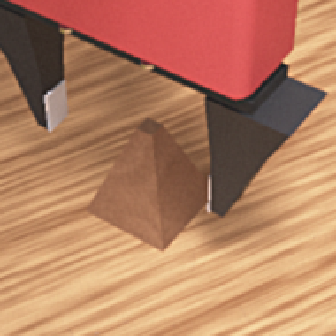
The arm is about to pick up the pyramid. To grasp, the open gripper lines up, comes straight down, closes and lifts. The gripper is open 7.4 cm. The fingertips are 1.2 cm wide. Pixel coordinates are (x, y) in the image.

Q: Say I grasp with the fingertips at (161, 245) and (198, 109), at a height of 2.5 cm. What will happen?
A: It slips out as the fingers close.
